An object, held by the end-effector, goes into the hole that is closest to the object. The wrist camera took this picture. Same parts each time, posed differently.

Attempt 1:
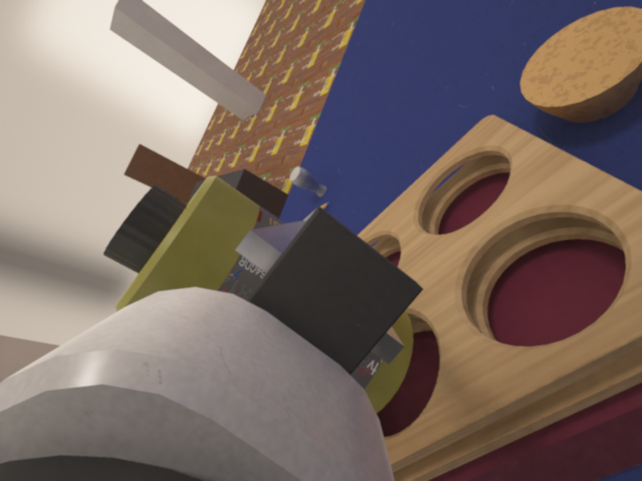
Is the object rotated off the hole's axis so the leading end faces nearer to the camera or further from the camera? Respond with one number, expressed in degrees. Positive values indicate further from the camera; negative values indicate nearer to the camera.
0

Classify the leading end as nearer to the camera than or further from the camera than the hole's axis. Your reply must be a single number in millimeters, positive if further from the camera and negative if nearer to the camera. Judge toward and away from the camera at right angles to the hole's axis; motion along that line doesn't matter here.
0.0

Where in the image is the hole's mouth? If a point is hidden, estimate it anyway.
[384, 367]

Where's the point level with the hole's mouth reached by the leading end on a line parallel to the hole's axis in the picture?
[384, 367]

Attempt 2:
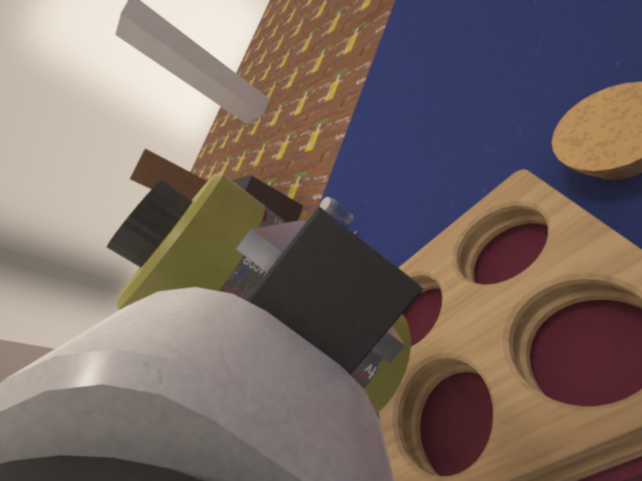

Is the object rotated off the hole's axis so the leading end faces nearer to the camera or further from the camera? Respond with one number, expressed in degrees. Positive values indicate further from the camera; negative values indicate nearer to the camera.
+1

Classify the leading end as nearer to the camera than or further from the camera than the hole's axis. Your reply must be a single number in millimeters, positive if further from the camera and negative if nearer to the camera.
-2.5

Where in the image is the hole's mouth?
[437, 410]

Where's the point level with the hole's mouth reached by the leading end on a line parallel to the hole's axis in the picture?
[443, 407]

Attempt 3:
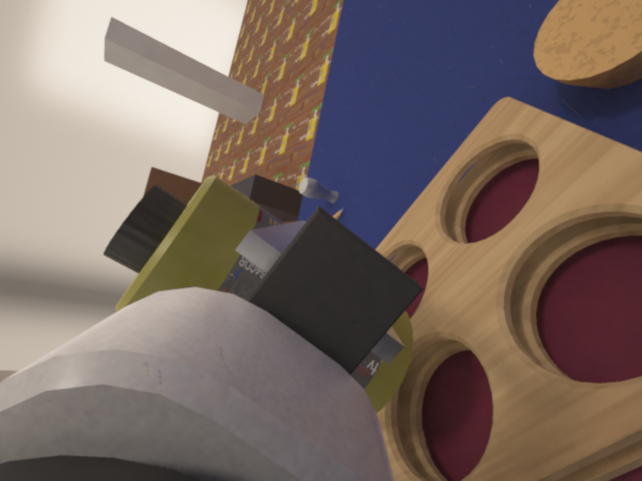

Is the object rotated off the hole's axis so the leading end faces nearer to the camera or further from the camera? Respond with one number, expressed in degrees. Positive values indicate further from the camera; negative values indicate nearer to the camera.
+6

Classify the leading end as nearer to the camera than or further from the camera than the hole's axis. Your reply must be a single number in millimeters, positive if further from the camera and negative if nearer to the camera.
+16.0

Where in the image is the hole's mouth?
[430, 402]

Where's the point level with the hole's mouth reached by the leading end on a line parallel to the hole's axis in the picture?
[411, 372]

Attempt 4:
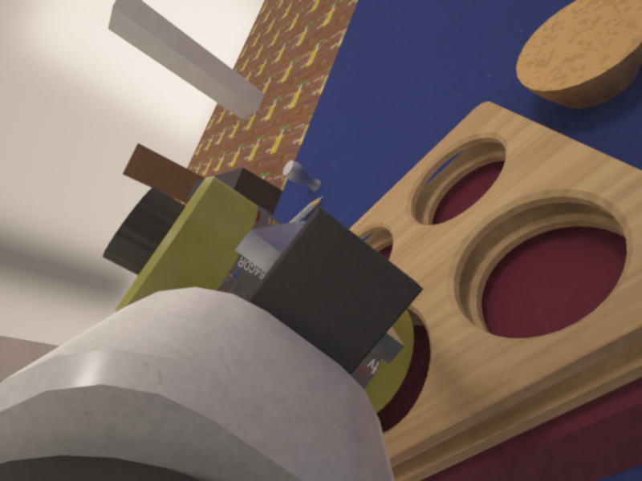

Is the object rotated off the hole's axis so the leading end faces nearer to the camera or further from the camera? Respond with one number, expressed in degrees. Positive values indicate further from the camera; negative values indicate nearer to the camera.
0

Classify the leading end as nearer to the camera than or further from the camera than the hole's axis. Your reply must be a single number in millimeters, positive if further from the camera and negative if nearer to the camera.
+3.7

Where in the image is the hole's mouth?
[373, 363]

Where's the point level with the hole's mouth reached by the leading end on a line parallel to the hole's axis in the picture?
[370, 357]
